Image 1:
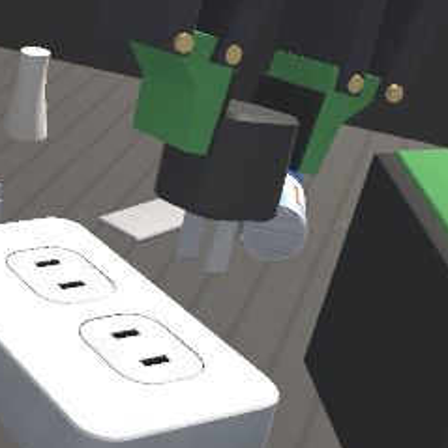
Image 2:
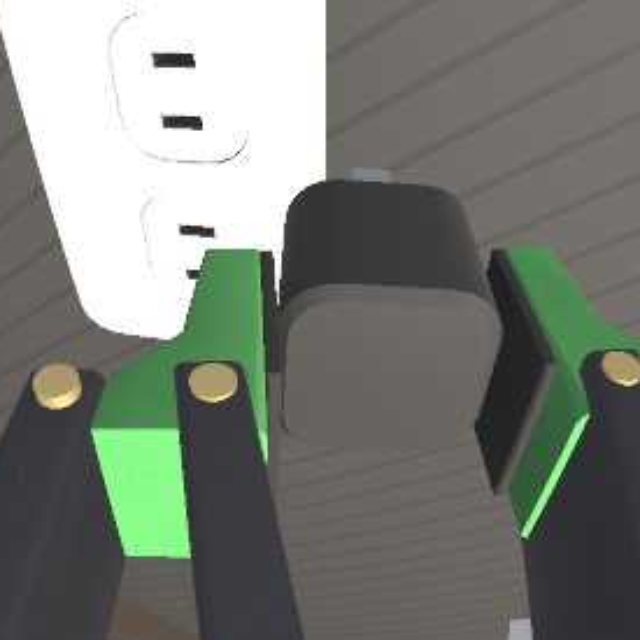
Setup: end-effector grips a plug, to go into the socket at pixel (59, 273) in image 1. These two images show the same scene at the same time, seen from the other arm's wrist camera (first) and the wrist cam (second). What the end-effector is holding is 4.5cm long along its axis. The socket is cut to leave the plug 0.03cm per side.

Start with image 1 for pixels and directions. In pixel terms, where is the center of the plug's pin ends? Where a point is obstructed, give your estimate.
(199, 265)

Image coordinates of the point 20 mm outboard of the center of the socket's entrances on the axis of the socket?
(70, 210)

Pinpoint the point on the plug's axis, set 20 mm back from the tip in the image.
(215, 195)

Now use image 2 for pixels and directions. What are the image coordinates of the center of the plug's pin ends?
(366, 204)

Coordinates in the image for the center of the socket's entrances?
(177, 92)

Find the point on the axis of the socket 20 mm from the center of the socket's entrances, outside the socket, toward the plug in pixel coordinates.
(139, 155)

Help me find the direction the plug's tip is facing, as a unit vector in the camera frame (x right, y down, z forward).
[0.08, -0.60, 0.79]

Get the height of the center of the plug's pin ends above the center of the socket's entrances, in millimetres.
6.2 mm

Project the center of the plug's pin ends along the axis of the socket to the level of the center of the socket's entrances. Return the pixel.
(370, 183)

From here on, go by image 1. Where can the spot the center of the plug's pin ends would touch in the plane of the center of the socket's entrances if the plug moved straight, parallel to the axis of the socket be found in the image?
(195, 284)

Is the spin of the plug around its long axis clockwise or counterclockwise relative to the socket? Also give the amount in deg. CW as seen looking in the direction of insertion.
clockwise, 2°

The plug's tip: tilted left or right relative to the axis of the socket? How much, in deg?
left, 1°

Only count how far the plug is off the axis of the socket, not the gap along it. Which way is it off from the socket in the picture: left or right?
Right

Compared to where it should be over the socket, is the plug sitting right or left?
right

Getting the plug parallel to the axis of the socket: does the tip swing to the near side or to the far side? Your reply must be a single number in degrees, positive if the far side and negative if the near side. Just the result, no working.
12

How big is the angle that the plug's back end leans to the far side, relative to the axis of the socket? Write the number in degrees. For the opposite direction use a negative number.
12

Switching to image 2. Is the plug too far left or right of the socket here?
right

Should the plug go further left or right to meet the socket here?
left
